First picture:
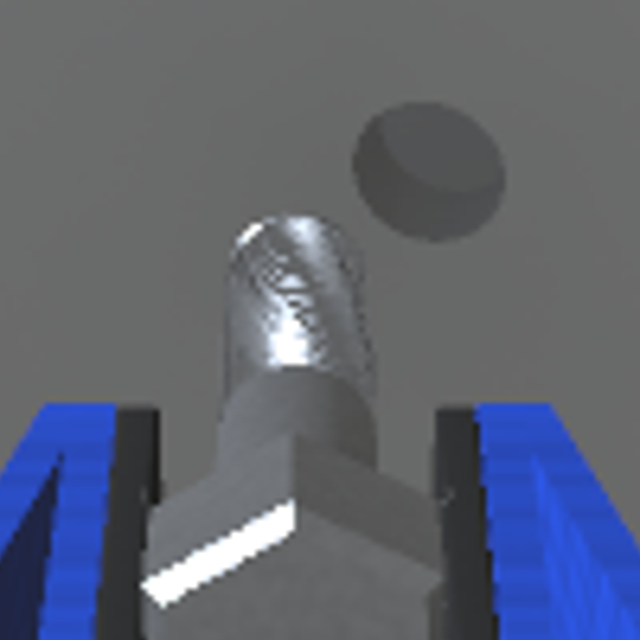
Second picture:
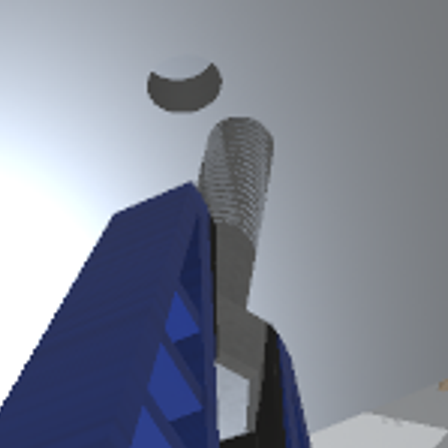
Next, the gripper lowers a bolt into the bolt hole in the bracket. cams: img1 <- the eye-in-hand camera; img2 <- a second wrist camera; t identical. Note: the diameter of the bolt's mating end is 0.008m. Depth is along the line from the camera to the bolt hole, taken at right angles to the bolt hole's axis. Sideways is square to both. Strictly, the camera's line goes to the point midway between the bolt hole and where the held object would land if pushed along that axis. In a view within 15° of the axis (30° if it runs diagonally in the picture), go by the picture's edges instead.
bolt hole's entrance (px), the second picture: [184, 84]

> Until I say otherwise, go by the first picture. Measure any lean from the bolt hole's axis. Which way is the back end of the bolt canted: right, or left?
It's canted right.

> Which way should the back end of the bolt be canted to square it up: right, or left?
It should be canted left.
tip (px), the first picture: [296, 276]
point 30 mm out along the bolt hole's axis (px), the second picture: [211, 270]

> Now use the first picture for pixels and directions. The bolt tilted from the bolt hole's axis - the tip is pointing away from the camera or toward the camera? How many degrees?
away, 13.3°

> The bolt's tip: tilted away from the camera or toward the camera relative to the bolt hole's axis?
away
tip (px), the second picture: [241, 144]

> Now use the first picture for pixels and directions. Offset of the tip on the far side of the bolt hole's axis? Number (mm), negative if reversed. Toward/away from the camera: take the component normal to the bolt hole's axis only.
+5.8
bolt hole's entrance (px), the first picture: [428, 172]
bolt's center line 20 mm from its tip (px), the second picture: [219, 244]

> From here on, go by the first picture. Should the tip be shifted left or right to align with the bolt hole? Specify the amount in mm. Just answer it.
right, 3.9 mm
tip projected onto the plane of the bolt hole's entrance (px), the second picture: [233, 105]
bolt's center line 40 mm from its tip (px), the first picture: [296, 620]
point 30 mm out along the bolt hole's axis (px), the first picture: [291, 449]
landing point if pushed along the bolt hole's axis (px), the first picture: [328, 218]
